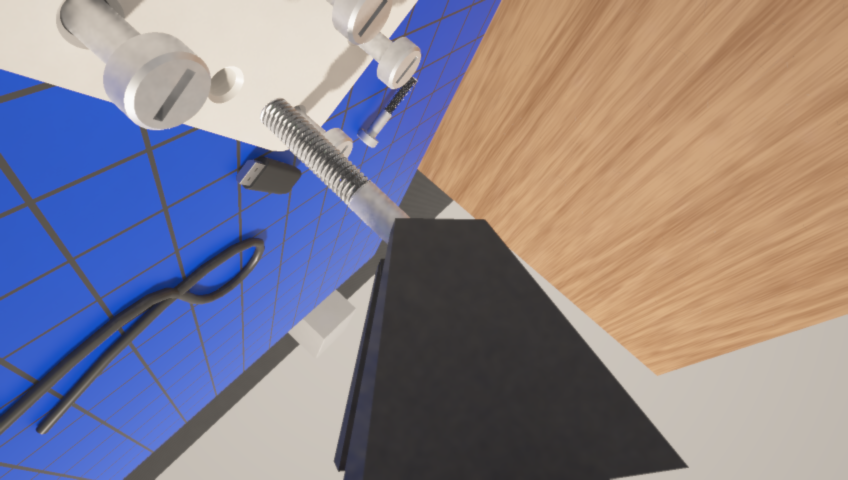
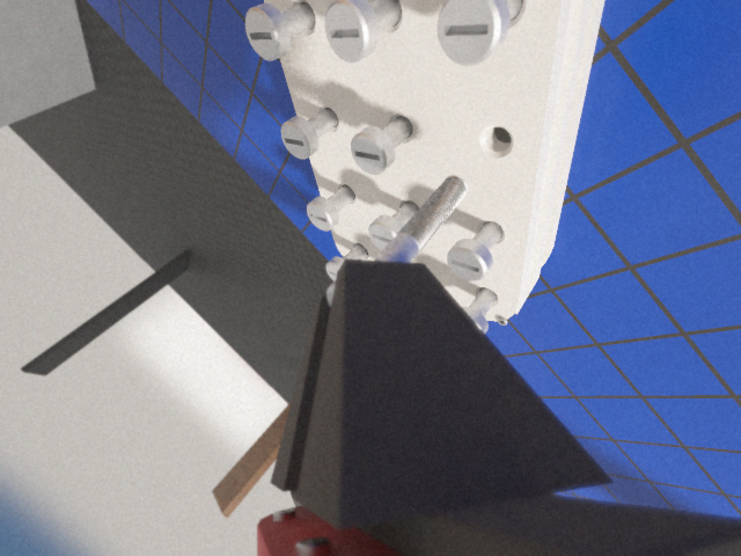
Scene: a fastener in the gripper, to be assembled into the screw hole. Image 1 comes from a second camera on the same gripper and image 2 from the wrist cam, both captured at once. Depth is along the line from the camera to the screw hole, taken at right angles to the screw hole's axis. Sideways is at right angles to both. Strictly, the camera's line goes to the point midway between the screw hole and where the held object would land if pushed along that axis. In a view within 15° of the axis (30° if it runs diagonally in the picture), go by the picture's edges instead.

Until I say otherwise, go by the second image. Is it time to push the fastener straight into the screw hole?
No. Swing the fastener's tail end 2.2° to the left, pivoting on its tip. Move the fastener 7.6 mm toward the viewer. Then guide it straight in.
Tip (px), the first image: x=273, y=110
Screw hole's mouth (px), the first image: x=225, y=85
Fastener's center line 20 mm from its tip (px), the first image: x=332, y=167
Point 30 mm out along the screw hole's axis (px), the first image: x=310, y=160
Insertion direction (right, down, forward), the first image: [-0.74, -0.66, 0.11]
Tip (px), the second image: x=456, y=186
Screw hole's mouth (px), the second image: x=496, y=141
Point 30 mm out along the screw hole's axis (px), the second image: x=449, y=191
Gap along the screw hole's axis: 18.2 mm
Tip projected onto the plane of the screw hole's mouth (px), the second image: x=482, y=158
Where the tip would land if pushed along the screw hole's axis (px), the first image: x=219, y=62
